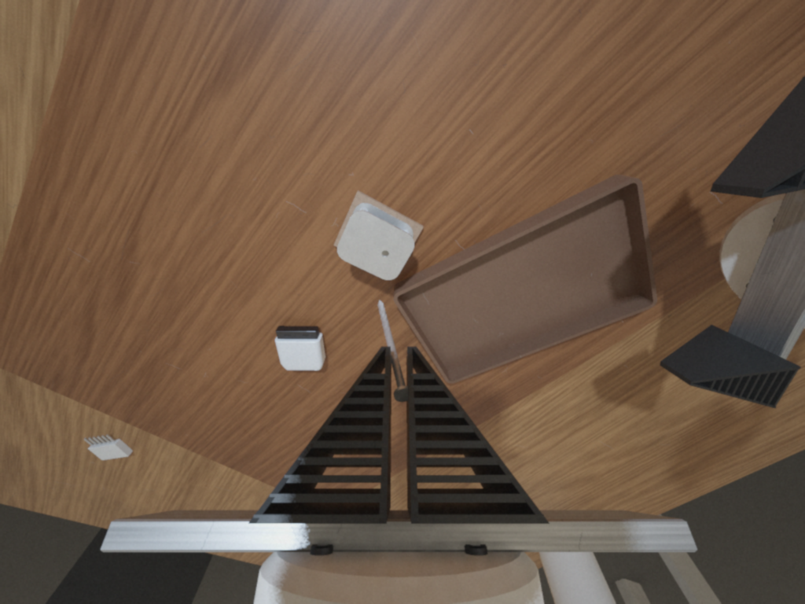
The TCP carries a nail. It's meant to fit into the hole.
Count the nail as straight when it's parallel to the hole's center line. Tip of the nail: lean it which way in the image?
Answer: Right
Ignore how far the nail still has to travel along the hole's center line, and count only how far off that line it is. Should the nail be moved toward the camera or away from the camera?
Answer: toward the camera
